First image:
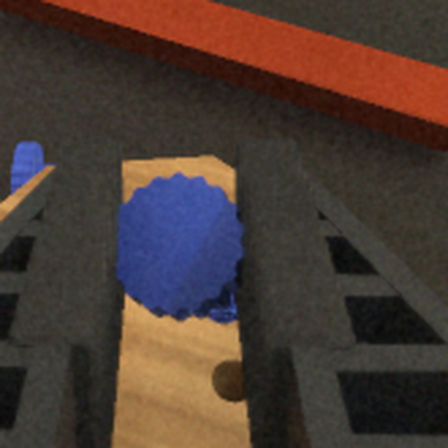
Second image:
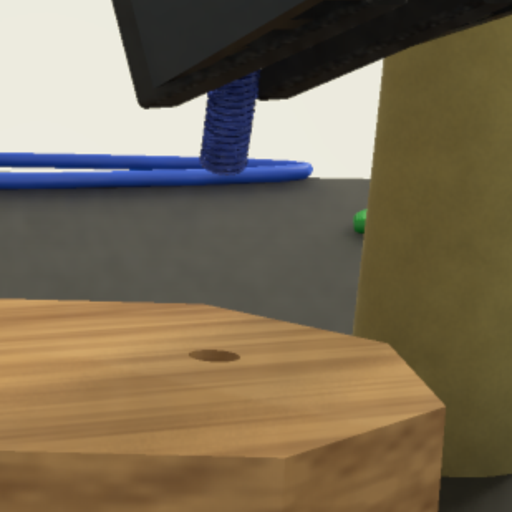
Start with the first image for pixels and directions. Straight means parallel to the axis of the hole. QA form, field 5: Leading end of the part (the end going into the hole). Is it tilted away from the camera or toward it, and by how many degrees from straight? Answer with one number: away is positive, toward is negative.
19.3°
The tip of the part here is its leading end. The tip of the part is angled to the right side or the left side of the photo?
It is angled to the right side.
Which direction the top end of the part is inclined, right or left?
It is inclined to the left.
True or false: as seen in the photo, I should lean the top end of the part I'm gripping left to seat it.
False
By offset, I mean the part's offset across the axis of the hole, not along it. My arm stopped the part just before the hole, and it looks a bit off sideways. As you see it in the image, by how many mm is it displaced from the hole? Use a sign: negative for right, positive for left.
+1.9 mm
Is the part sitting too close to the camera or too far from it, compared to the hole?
Too close
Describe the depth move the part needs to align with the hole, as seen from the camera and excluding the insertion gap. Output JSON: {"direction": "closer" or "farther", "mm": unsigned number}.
{"direction": "farther", "mm": 1.9}
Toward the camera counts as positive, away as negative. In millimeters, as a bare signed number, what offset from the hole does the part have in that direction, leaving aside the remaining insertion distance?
1.9
